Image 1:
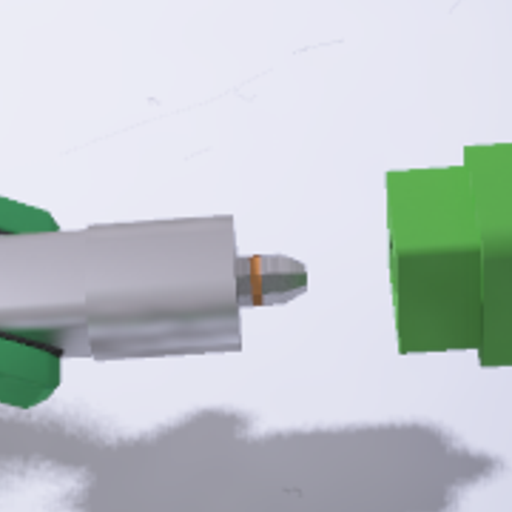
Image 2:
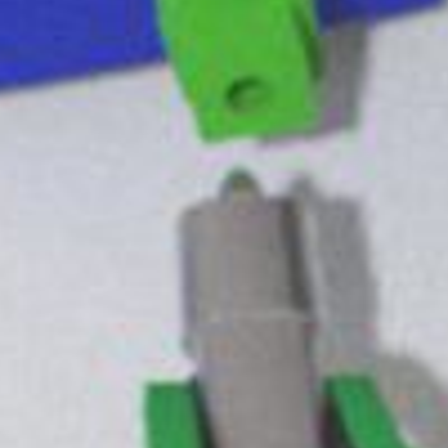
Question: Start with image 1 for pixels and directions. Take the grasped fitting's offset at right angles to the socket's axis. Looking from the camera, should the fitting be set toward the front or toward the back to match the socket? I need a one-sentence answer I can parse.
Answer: It should be set toward the front.
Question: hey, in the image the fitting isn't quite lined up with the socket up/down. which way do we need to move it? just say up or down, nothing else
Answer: up
